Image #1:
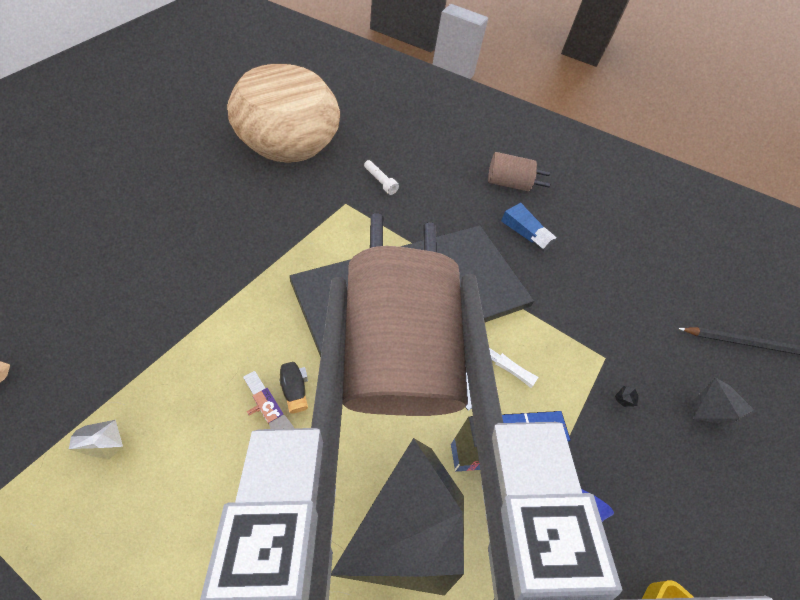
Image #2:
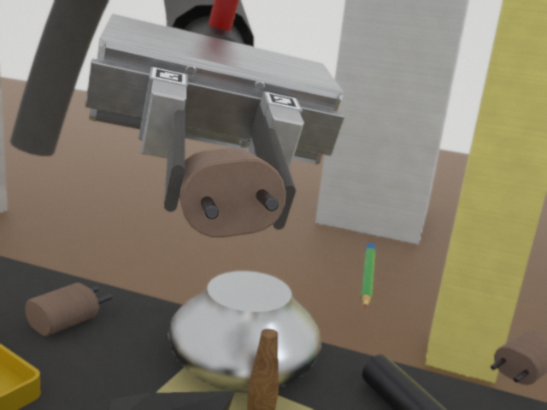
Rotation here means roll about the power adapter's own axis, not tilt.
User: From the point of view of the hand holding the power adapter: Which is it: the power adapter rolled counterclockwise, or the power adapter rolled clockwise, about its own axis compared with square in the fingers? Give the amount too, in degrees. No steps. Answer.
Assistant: 17° clockwise
